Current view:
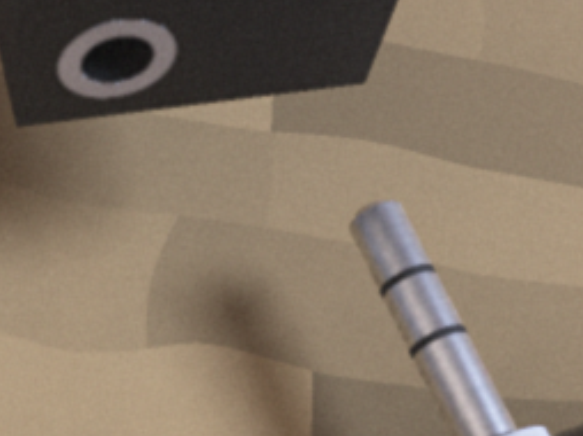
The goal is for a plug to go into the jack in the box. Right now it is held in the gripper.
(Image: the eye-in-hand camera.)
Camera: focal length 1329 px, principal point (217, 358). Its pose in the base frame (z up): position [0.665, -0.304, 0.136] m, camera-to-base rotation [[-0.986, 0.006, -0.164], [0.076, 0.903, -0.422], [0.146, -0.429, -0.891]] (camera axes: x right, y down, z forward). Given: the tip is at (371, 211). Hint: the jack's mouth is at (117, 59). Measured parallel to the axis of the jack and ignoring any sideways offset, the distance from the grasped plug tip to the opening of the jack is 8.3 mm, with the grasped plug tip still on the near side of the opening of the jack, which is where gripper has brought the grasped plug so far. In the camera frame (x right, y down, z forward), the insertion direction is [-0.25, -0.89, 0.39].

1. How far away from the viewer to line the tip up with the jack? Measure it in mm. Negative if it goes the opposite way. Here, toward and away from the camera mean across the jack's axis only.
-29

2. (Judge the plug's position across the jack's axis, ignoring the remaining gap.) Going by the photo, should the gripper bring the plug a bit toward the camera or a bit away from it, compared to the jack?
A bit toward the camera, 29 mm.

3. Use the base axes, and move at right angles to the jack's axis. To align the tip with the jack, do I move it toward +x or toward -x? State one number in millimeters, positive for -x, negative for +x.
-28

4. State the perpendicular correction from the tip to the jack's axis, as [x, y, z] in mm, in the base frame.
[27.9, 5.0, 20.8]

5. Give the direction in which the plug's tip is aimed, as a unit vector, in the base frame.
[0.31, -0.95, 0.00]

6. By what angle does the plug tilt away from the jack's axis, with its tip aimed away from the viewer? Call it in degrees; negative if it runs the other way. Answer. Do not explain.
-3

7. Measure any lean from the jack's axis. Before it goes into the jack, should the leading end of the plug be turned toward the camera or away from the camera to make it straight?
away

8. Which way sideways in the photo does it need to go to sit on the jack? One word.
left
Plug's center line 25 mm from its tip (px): (472, 410)
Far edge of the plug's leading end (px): (372, 219)
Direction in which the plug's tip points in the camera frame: [-0.37, -0.86, 0.35]
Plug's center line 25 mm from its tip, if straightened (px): (443, 417)
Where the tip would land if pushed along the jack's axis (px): (349, 148)
